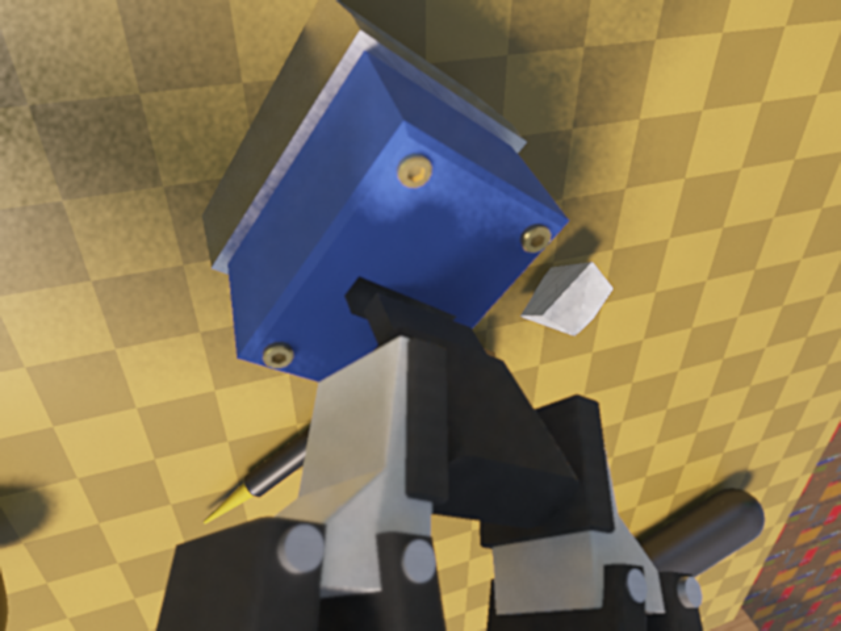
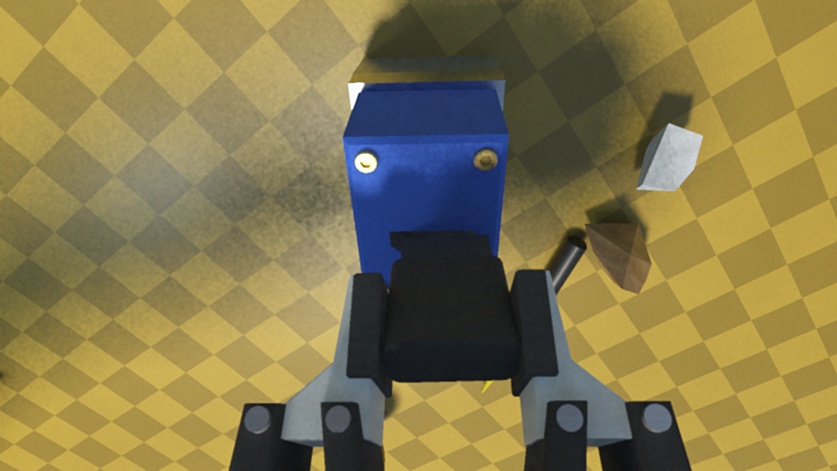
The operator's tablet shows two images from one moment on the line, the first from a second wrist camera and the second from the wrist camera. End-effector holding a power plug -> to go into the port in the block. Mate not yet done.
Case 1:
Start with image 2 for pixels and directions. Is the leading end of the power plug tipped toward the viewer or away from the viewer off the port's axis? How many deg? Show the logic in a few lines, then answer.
If it were straight, the power plug would be seen about 39° from end-on
It's seen about 34° from end-on
Its rear end leans 39 - 34 = 5° toward the viewer, so its leading end points away from the viewer
Final answer: 5° away
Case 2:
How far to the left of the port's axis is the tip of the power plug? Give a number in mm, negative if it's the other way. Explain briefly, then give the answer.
Leading end at (445, 247), port at (432, 242)
Gap along the axis ≈ 2.1 mm
Pushed straight in, it lands at (445, 242)
Its miss has a component of 12.6 px to the right
Scale that way ≈ 3.6 px/mm
Offset = 12.6 / 3.6 = 3.5 mm
Final answer: -3.5
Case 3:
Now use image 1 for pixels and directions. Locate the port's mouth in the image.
(398, 312)
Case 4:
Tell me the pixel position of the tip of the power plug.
(415, 324)
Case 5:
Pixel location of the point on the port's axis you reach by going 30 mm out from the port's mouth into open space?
(443, 434)
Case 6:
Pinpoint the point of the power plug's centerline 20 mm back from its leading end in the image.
(451, 396)
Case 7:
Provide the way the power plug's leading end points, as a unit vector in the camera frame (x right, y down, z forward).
[-0.32, -0.60, 0.73]
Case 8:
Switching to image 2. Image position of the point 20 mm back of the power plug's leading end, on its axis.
(448, 294)
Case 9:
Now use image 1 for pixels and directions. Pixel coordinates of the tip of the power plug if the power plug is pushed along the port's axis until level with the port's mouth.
(412, 317)
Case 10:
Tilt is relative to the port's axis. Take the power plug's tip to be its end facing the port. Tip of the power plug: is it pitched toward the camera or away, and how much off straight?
Away, 2°
